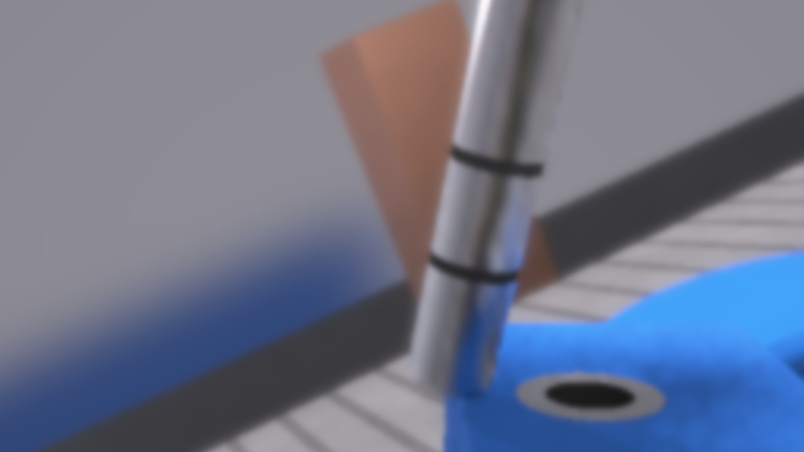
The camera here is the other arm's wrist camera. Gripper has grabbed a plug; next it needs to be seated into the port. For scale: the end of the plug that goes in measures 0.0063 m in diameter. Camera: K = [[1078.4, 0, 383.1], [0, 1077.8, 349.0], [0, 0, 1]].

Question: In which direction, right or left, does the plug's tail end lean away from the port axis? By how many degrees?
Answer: 11 deg right
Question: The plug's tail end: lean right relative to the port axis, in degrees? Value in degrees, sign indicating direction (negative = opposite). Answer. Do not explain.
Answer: 11
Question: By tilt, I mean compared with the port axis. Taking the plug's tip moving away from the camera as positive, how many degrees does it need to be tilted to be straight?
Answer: -4°
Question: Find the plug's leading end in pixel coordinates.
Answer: (447, 385)
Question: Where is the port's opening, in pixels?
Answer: (589, 395)
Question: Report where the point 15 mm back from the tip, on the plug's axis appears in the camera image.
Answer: (491, 186)
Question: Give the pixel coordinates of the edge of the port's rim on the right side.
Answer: (635, 397)
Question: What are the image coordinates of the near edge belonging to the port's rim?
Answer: (592, 410)
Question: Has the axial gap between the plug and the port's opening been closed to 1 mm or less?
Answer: Yes
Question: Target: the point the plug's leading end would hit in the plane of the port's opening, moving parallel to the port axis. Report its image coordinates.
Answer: (447, 392)
